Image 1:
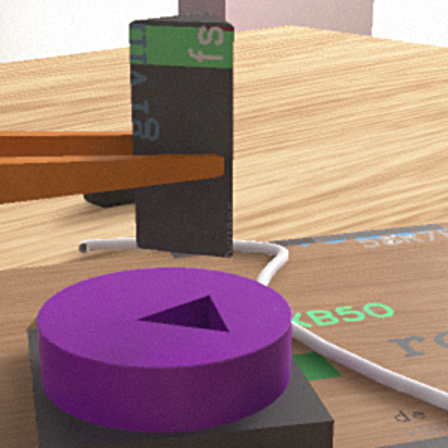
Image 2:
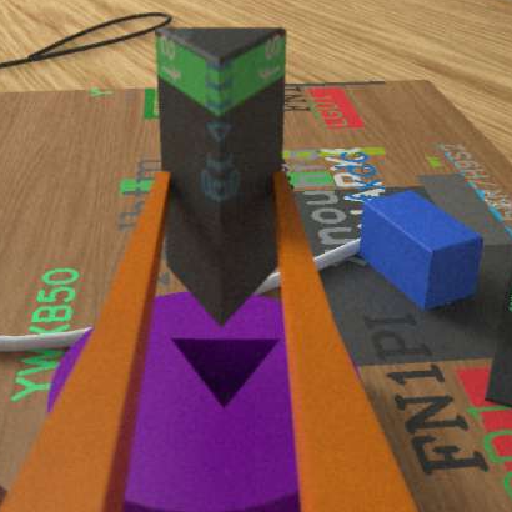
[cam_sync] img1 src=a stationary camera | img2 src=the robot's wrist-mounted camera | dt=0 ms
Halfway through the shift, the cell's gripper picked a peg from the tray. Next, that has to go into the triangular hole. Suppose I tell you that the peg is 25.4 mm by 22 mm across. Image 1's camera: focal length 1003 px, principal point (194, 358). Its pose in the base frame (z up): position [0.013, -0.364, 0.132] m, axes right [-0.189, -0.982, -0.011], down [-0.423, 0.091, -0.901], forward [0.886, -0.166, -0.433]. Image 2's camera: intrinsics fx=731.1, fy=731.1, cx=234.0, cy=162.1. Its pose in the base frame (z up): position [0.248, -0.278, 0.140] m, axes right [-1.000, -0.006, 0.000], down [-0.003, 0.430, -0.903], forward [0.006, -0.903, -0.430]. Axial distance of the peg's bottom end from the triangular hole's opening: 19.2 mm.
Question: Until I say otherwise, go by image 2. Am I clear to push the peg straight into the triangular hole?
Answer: No. Move the peg 0.5 mm right and 0.9 mm to the near side. Then guide it straight in.
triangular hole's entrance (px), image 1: (191, 315)
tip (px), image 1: (193, 244)
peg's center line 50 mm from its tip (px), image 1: (191, 41)
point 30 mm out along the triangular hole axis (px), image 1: (189, 204)
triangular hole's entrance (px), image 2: (225, 360)
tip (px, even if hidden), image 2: (222, 287)
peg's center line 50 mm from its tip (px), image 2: (220, 64)
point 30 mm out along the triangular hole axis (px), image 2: (224, 246)
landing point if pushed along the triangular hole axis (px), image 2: (222, 357)
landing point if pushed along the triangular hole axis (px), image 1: (194, 314)

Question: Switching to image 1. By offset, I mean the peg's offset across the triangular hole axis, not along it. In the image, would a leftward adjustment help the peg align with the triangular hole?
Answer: Yes

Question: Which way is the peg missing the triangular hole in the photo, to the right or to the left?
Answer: It's missing it to the right.
